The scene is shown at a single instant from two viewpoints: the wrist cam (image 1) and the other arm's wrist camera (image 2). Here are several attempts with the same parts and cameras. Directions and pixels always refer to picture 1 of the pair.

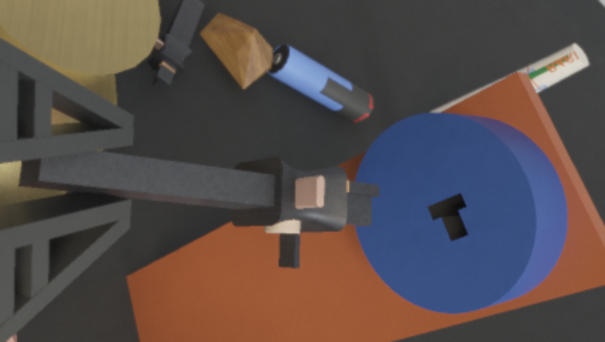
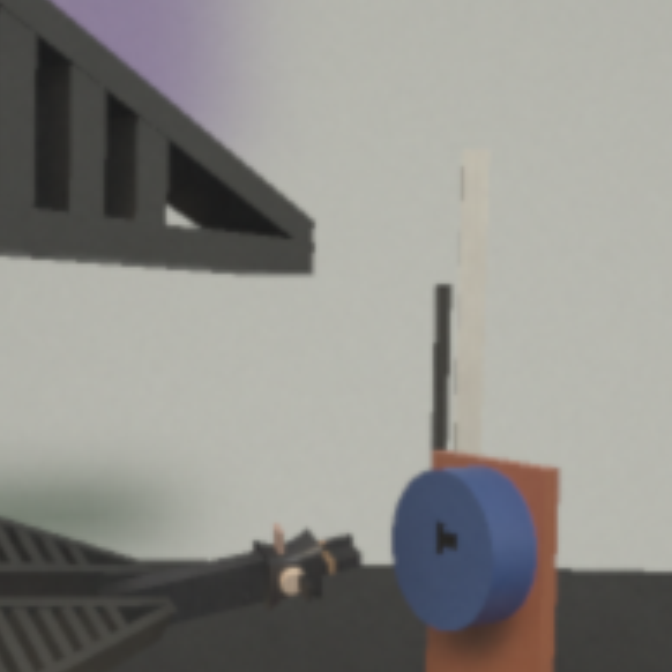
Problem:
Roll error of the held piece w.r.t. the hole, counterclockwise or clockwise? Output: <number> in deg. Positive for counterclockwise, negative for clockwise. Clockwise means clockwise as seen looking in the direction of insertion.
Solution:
-18
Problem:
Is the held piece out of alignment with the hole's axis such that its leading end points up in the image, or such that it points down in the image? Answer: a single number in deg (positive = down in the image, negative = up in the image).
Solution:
9
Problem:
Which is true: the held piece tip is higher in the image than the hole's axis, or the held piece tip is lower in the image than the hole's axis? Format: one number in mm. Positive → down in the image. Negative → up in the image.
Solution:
-4
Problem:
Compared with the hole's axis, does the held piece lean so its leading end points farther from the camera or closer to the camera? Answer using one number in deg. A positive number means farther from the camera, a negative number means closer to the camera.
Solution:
-11
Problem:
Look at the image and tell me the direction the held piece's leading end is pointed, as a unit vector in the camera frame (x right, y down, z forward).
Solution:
[0.87, 0.17, 0.46]

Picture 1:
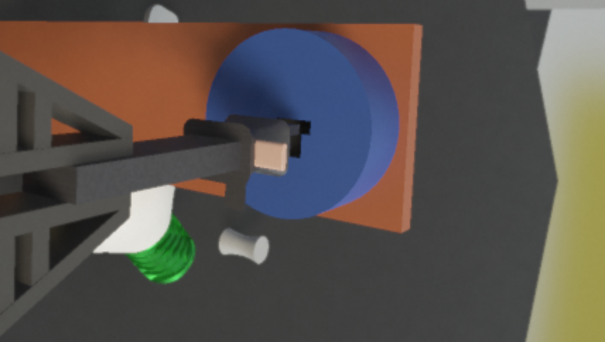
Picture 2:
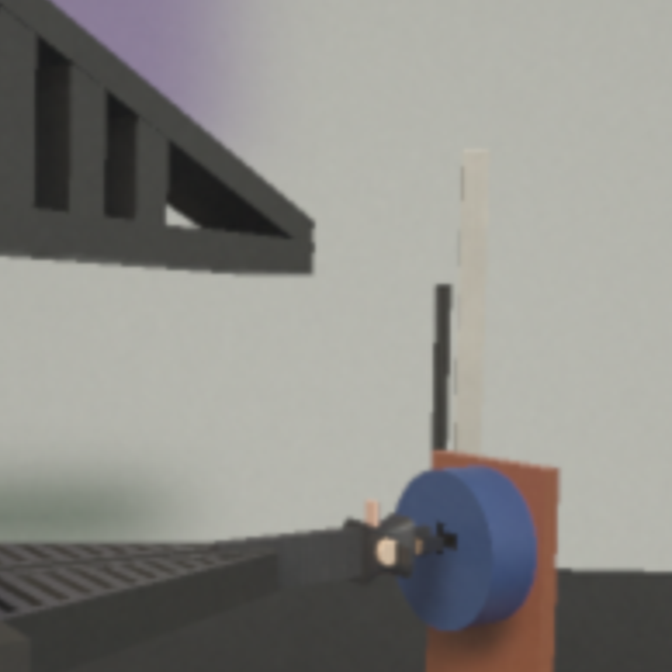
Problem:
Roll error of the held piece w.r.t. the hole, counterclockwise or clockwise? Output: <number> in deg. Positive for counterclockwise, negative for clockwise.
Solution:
0
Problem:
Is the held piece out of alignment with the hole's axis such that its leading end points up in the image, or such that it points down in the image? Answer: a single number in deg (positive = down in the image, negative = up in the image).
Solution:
0
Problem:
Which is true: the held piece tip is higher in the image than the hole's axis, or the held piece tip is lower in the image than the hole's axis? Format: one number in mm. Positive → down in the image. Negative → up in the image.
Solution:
0
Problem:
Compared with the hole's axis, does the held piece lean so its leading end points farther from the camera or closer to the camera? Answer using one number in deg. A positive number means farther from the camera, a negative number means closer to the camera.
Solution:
0
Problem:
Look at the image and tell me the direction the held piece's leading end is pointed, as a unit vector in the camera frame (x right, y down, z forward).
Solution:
[0.61, -0.04, 0.79]

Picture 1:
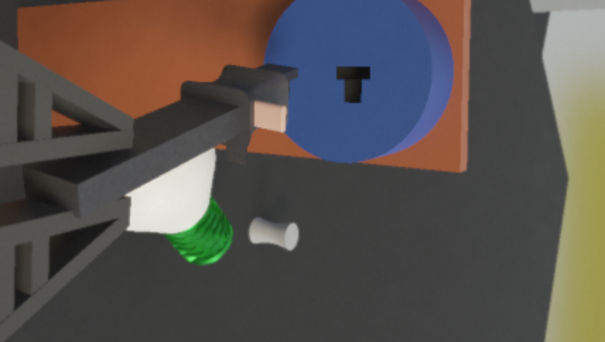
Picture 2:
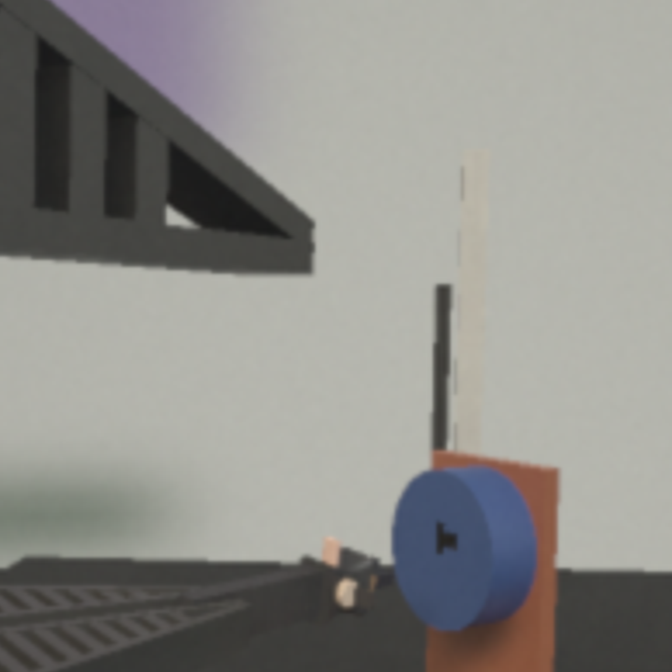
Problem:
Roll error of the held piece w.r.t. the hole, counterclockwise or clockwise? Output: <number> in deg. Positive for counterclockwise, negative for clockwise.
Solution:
-8
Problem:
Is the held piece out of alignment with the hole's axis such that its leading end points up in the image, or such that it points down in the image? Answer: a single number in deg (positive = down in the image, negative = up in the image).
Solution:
-13
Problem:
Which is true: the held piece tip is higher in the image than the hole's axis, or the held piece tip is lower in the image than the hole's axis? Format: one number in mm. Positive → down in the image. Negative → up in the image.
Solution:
-1
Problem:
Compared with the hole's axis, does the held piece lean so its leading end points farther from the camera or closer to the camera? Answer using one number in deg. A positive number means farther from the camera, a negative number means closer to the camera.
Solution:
-1
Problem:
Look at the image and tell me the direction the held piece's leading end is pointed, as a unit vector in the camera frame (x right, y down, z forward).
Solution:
[0.60, -0.26, 0.76]
